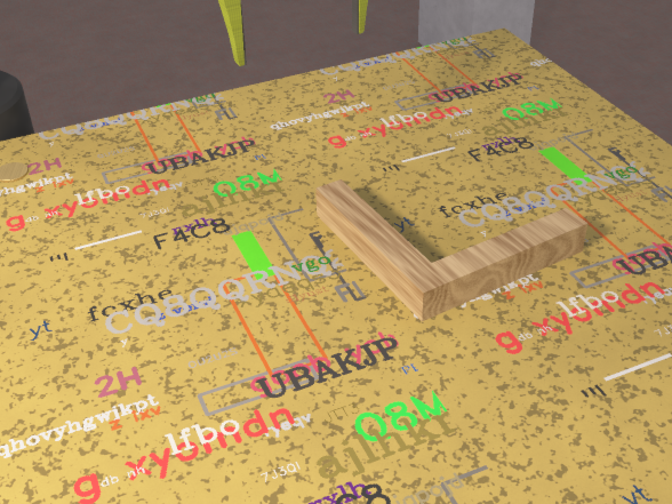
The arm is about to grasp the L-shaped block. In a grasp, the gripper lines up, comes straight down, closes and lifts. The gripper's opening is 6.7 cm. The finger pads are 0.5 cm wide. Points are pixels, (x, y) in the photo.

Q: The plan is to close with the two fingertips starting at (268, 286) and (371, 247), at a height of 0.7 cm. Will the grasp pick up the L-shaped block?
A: No.
